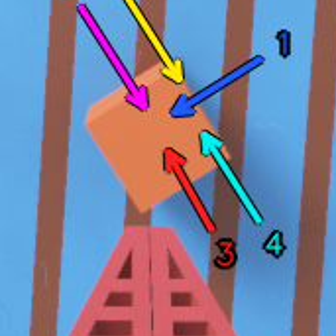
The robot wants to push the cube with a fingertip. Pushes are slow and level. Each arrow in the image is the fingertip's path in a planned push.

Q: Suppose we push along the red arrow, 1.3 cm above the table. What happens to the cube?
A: It slides along with almost no turn.
